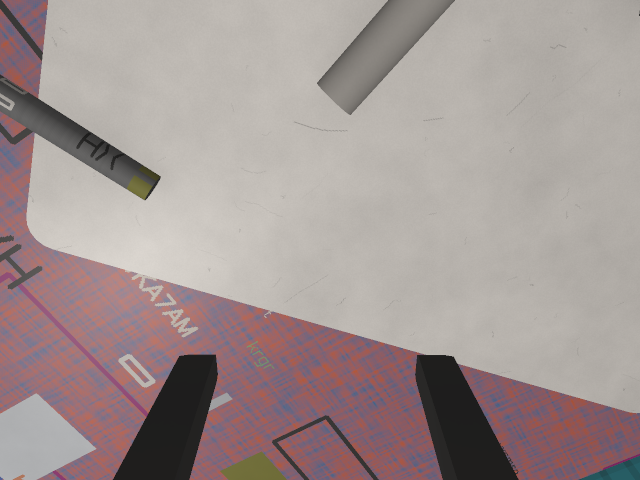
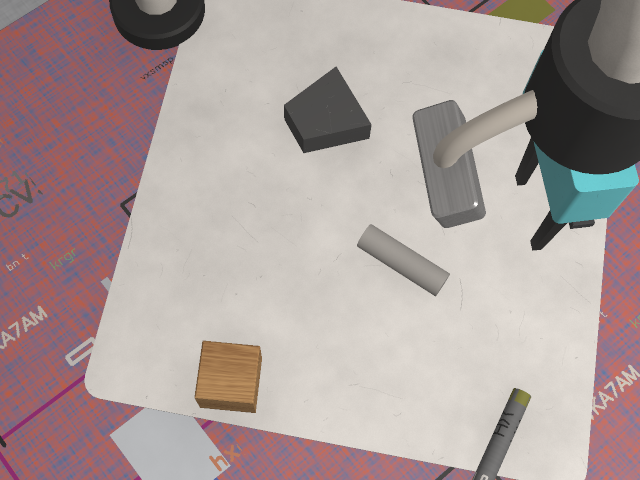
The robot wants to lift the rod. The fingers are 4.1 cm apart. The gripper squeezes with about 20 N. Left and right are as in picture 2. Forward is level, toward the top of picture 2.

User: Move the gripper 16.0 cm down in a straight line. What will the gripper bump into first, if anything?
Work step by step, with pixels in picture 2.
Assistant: Path of the gripper's tip: (527, 212) to (482, 285)
Height above the table: 18.5 cm to 2.6 cm
Nothing is in the way.
Answer: Nothing
